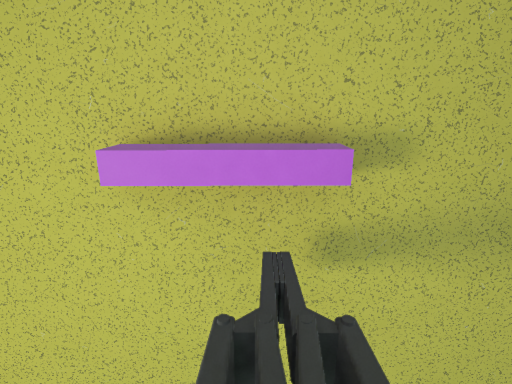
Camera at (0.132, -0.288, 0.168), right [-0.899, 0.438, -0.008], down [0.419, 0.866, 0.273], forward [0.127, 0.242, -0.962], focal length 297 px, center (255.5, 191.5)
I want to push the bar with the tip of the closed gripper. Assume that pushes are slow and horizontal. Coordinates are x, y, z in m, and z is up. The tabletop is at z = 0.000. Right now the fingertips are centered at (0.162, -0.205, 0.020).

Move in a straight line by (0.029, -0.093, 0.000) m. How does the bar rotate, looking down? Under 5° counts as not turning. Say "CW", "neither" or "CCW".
CW
